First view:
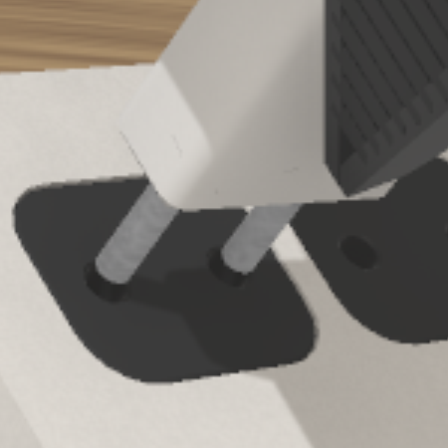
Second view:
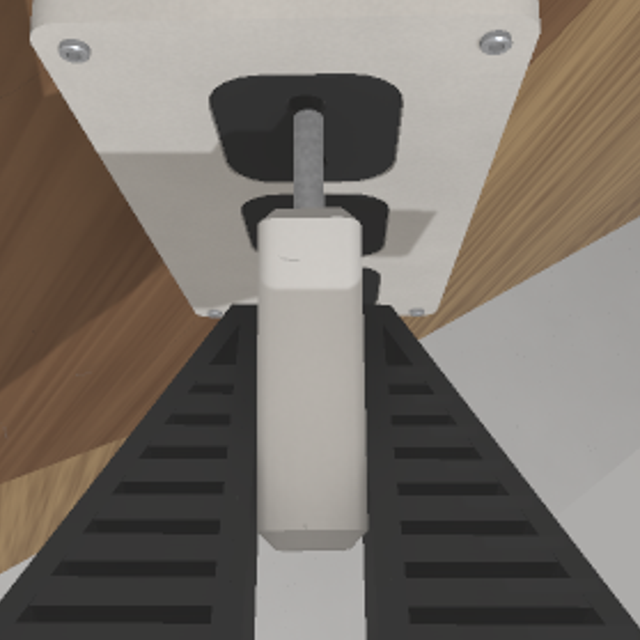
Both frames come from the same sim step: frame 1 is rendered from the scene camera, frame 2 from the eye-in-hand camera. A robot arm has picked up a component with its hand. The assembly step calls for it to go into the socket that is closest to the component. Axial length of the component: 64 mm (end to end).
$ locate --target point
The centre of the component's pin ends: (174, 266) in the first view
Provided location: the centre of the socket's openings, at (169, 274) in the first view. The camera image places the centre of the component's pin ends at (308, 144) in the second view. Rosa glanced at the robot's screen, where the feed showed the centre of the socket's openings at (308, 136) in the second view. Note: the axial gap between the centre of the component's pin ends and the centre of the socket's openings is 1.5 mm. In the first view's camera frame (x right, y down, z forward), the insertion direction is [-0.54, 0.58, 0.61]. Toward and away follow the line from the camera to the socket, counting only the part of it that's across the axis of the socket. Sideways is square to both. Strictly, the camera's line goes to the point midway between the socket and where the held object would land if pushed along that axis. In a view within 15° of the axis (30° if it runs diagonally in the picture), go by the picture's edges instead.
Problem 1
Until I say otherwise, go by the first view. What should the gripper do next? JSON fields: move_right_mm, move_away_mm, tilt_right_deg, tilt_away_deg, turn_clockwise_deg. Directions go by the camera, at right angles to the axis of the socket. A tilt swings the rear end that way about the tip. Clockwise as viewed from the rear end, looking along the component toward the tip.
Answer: {"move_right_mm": 0.1, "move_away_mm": 0.1, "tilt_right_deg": 1, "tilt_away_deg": 0, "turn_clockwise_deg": -2}
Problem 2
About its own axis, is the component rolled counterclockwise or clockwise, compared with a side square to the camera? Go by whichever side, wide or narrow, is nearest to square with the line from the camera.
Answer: Clockwise
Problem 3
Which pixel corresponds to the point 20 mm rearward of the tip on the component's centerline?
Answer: (258, 152)
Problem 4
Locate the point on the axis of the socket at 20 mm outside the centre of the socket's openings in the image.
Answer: (253, 163)
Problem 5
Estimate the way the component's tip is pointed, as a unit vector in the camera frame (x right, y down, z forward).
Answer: [-0.53, 0.59, 0.61]
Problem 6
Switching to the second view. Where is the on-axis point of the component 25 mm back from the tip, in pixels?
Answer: (309, 293)
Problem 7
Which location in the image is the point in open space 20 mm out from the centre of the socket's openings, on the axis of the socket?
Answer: (307, 253)
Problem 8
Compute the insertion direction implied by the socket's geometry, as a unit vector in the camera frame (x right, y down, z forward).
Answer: [0.00, -0.97, 0.23]
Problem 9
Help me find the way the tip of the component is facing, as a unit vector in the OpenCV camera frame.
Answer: [-0.01, -0.97, 0.22]
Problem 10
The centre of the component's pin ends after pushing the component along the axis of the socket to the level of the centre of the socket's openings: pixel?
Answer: (308, 135)
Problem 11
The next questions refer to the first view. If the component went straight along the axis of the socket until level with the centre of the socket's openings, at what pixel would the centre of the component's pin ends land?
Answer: (168, 274)
